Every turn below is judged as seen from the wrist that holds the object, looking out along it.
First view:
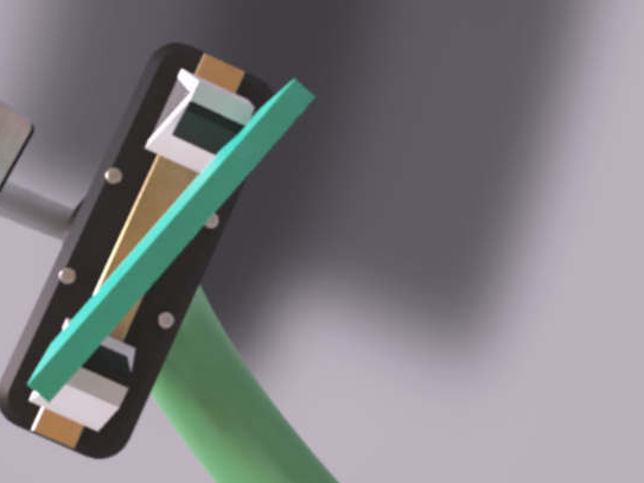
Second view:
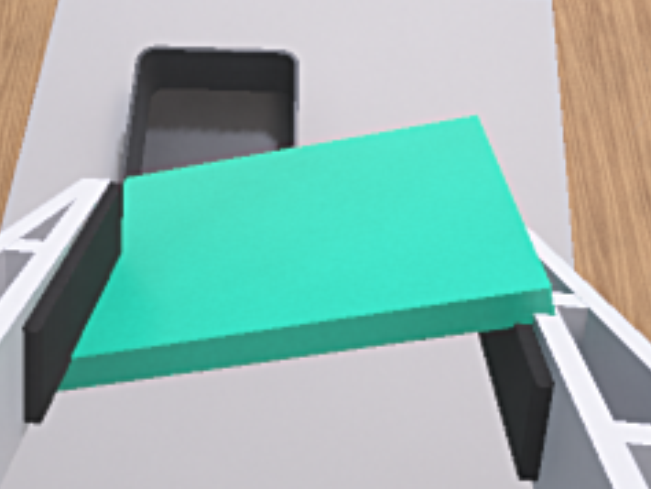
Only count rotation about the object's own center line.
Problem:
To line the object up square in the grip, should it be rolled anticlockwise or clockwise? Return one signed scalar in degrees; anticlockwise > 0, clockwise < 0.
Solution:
-17
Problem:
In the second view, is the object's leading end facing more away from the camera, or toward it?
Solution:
Away
